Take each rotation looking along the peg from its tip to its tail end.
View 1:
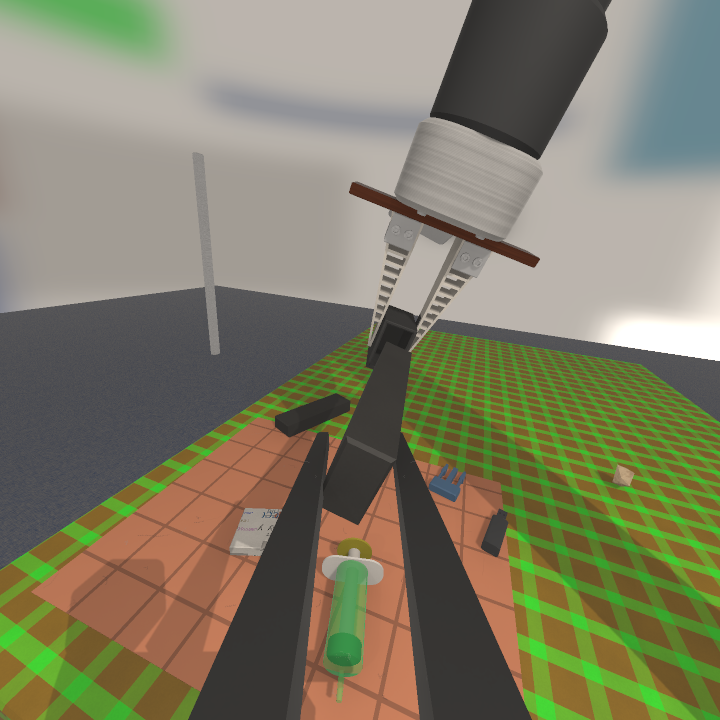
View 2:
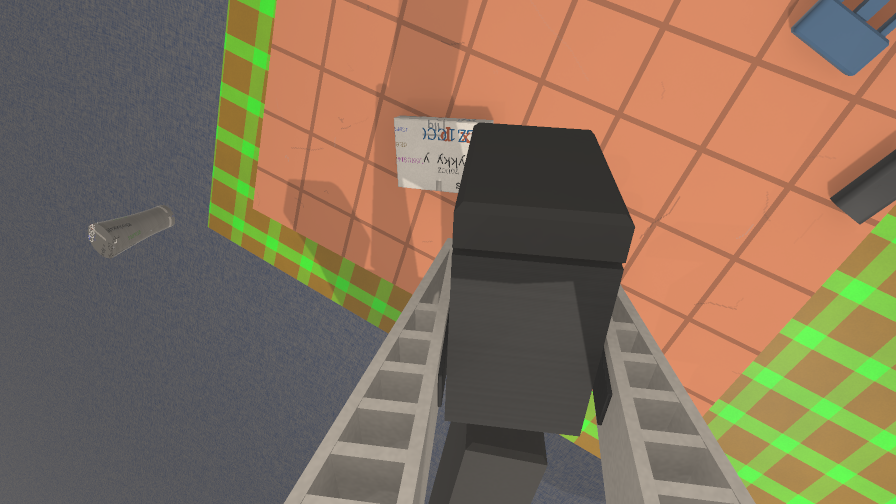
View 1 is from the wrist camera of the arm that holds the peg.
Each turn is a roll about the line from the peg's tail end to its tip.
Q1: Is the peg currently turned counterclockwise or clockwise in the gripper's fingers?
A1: Counterclockwise

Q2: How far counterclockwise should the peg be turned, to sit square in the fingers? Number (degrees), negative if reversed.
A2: -23

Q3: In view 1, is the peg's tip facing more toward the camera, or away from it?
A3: Away
